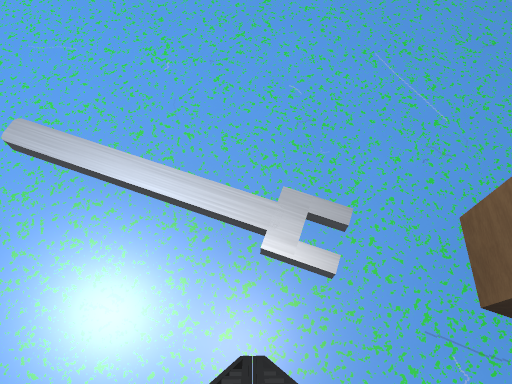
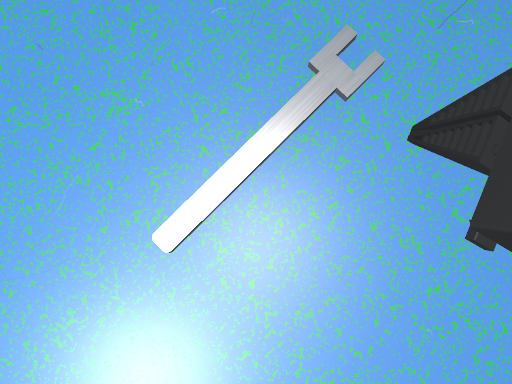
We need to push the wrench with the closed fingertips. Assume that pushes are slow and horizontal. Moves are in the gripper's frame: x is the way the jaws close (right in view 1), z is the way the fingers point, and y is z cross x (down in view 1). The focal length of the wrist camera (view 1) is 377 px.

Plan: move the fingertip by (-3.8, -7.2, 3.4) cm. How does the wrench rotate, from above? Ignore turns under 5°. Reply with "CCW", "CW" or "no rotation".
no rotation
